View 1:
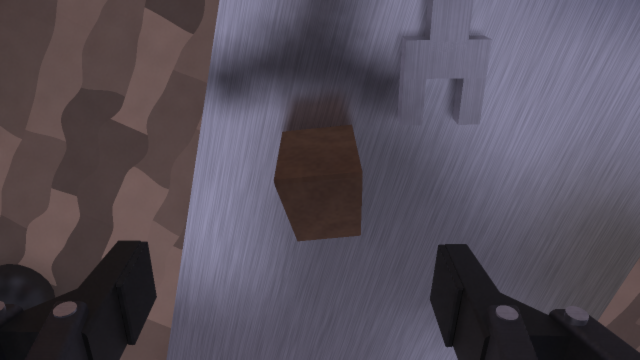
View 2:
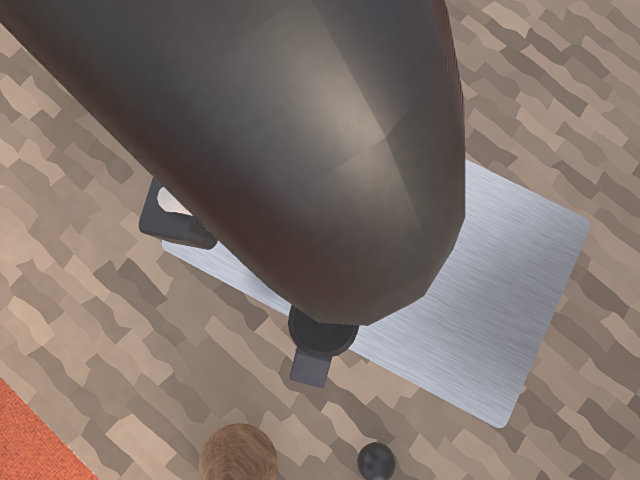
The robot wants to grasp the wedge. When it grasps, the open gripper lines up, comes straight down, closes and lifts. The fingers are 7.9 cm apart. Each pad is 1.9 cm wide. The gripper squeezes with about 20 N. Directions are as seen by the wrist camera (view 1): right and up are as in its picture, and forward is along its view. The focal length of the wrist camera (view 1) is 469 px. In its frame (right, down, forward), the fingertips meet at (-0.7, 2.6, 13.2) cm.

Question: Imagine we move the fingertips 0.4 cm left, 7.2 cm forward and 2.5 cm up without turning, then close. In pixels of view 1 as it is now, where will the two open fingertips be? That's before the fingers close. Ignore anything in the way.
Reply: (202, 179) and (383, 182)

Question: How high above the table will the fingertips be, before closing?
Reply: 1.3 cm

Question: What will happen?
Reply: It's held firmly, and lifts cleanly.
